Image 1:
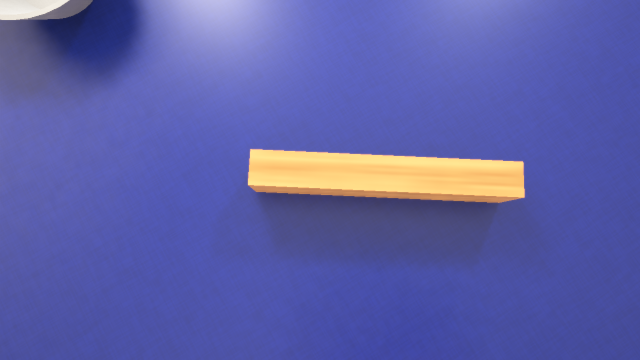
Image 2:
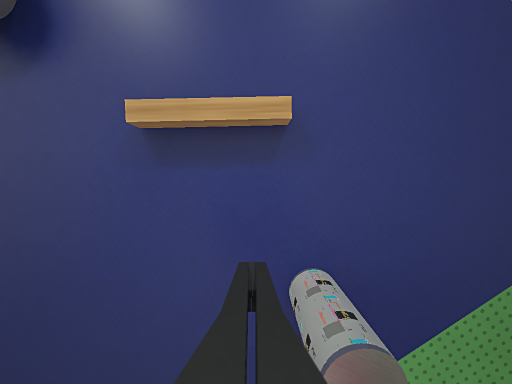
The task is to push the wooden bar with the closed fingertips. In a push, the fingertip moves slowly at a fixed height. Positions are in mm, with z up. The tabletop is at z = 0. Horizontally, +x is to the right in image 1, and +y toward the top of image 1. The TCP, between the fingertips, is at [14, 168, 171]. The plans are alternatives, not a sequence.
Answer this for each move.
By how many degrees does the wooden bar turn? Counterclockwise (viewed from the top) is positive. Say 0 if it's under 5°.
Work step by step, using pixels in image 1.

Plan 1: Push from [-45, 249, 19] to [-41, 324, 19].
Center of mass: [382, 177]
Path: [344, 222] to [348, 101]
Looking along the push, its line passes 23 mm left of the center of mass.
Pushing on the left turns it clockwise.
Answer: -41

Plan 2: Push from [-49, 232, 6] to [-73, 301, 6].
Center of mass: [382, 177]
Path: [335, 250] to [298, 142]
Looking along the push, its line passes 41 mm left of the center of mass.
Pushing on the left turns it clockwise.
Answer: -23
